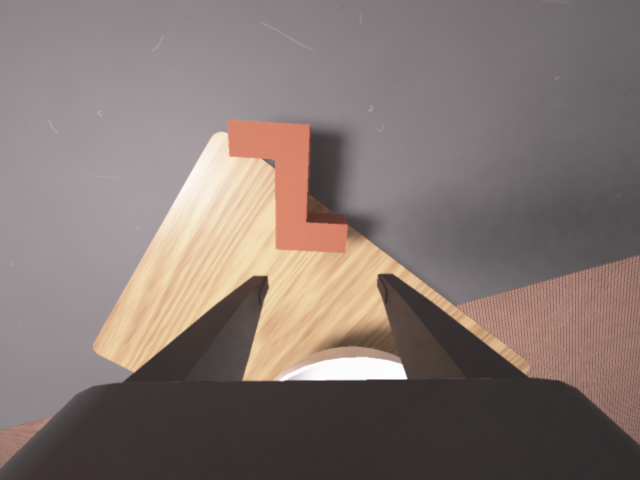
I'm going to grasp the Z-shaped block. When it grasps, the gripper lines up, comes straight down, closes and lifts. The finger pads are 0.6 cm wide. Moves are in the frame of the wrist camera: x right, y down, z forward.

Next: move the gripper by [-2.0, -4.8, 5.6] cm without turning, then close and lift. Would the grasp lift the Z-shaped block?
Yes

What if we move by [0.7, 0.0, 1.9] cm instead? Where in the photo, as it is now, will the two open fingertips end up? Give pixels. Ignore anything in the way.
[288, 275] and [381, 273]

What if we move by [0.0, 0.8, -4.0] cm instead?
[239, 333] and [409, 331]

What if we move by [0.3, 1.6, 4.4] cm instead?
[288, 294] and [365, 293]

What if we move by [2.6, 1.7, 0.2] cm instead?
[325, 318] and [431, 316]
